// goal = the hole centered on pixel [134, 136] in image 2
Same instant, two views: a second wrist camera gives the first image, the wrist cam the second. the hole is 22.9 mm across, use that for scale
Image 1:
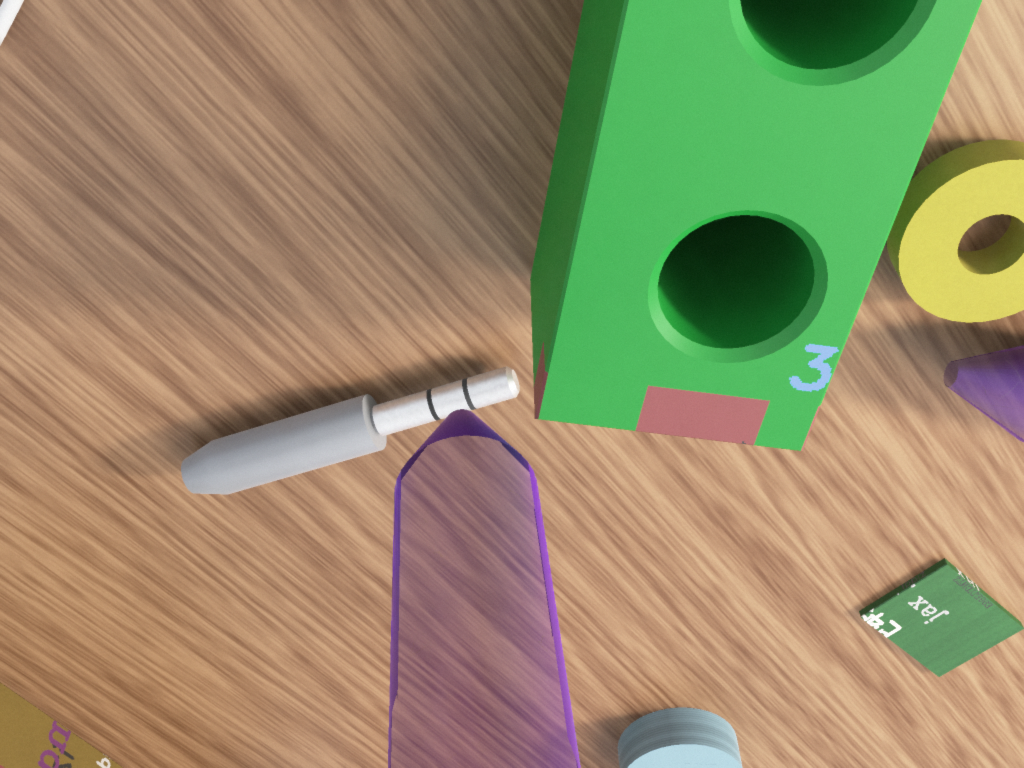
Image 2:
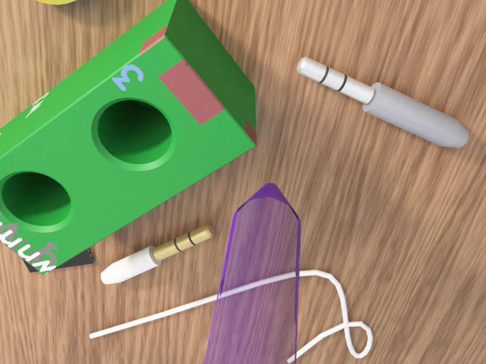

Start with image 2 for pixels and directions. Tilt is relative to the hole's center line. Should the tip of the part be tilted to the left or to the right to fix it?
The tip should be tilted to the left.
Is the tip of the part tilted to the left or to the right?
The tip is tilted to the right.
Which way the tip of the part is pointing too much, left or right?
It points too much to the right.
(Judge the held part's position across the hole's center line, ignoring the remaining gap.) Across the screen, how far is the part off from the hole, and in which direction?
44 mm to the right
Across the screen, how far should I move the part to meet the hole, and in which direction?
44 mm to the left
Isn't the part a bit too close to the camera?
No
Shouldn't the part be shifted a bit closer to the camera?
Yes
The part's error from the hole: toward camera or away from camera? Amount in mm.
Away from camera, 9 mm.
